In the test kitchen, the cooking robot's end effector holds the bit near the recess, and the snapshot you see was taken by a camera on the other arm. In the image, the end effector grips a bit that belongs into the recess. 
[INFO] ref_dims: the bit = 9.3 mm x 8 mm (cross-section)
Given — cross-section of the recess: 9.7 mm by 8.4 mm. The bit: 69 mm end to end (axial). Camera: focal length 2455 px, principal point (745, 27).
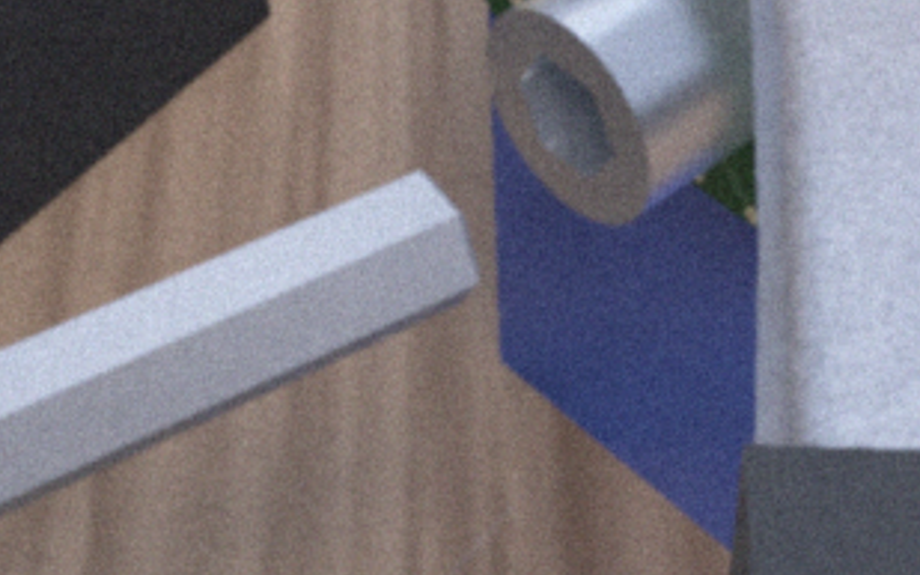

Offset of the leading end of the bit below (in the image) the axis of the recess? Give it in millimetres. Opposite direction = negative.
2.3

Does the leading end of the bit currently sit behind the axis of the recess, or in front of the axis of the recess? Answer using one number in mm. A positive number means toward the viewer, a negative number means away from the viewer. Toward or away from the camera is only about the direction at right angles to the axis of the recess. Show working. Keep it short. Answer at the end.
Tip at (447, 234), recess at (566, 117)
Gap along the axis ≈ 13.1 mm
Pushed straight in, it lands at (597, 138)
Its miss has a component of 15.8 px toward the viewer
Scale that way ≈ 7.4 px/mm
Offset = 15.8 / 7.4 = 2.1 mm
Final answer: 2.1

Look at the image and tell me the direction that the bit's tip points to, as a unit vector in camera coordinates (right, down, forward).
[0.80, -0.34, 0.49]

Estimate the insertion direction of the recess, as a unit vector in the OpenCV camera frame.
[0.70, -0.44, 0.56]

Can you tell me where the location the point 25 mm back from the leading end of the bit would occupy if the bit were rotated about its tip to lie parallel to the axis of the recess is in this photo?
(116, 447)

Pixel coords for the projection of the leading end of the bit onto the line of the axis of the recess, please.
(415, 212)

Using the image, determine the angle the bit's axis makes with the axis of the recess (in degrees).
9 degrees
